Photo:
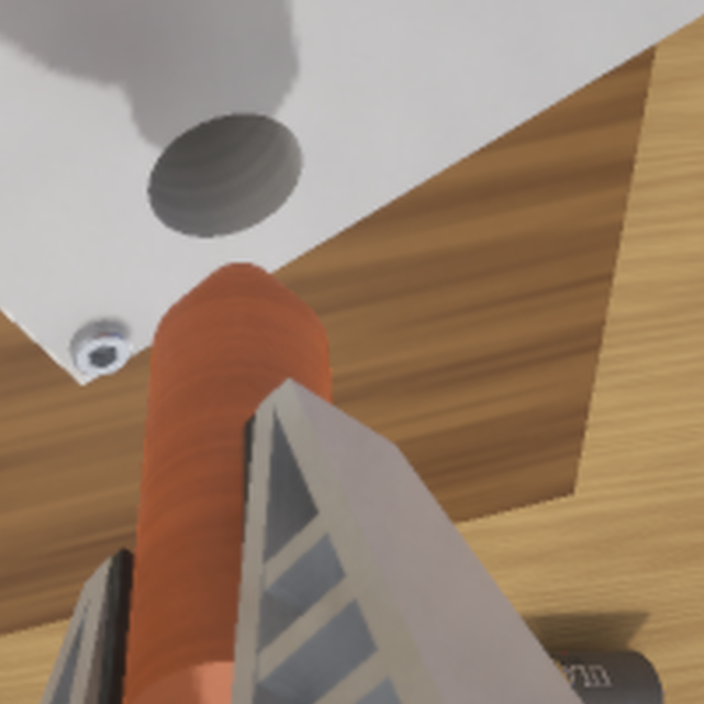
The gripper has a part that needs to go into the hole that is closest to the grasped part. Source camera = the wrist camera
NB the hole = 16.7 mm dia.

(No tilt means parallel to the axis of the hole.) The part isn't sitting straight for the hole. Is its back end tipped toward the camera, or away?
Toward
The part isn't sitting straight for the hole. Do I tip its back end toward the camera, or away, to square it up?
Away
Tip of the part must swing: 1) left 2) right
1
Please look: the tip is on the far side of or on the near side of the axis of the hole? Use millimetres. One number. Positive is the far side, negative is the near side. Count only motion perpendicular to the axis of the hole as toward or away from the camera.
0.1
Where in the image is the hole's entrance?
x=225, y=177
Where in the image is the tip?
x=240, y=294
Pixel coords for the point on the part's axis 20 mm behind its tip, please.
x=239, y=420
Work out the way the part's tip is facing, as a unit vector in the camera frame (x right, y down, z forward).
[0.07, -0.57, 0.81]
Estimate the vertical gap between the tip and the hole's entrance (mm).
15.7
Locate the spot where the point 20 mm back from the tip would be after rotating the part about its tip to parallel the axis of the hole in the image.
x=302, y=447
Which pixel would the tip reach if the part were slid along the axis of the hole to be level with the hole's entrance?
x=198, y=190
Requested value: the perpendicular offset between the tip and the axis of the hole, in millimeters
3.1
